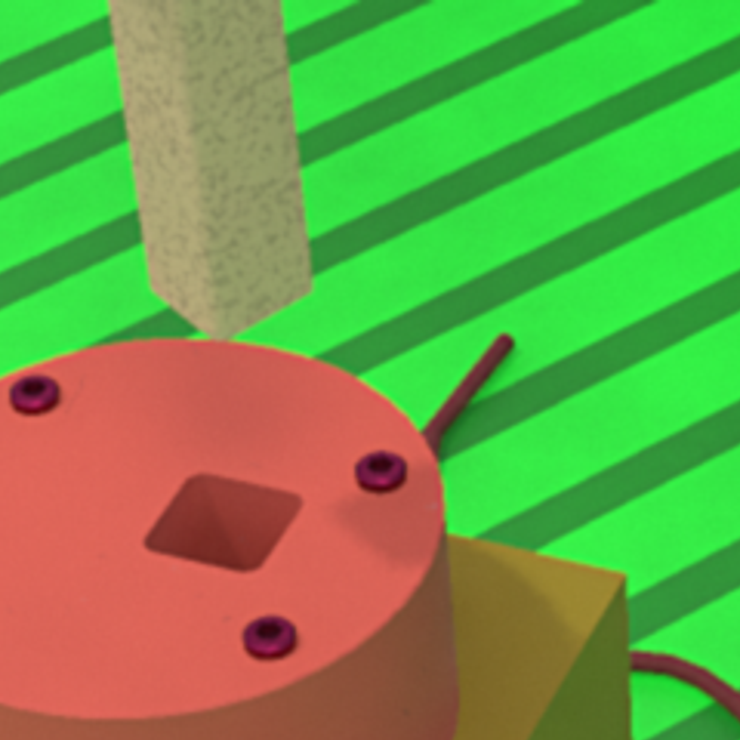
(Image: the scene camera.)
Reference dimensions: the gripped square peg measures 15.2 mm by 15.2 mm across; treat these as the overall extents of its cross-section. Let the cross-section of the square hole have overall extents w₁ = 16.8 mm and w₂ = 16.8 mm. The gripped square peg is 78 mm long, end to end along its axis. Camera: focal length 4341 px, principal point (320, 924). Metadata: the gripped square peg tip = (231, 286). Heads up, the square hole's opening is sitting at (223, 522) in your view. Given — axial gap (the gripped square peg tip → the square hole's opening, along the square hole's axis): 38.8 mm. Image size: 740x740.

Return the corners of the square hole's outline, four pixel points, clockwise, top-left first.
(192, 469), (310, 496), (255, 576), (136, 548)
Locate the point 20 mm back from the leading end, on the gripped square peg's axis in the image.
(214, 156)
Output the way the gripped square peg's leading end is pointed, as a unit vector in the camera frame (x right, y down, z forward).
[0.09, 0.66, 0.74]
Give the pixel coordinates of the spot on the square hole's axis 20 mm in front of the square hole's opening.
(208, 398)
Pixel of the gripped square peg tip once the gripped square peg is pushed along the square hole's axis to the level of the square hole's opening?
(259, 532)
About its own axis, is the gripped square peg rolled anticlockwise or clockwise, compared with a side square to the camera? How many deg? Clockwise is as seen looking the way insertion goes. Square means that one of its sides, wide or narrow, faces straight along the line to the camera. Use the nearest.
32 degrees anticlockwise
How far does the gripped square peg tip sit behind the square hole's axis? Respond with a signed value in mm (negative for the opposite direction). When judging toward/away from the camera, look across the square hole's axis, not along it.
-3
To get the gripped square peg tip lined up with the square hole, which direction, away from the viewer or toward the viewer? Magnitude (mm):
3 mm away
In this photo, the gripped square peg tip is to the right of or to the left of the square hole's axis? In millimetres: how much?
4 mm right
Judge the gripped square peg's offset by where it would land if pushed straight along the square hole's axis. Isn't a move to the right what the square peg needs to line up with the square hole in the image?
No
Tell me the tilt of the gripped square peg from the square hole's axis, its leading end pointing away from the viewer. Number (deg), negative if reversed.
3
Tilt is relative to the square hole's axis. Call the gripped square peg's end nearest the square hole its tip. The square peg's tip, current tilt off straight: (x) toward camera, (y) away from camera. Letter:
y
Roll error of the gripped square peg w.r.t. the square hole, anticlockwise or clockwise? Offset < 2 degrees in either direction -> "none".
Clockwise
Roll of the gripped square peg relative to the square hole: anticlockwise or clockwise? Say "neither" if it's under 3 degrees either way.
Clockwise
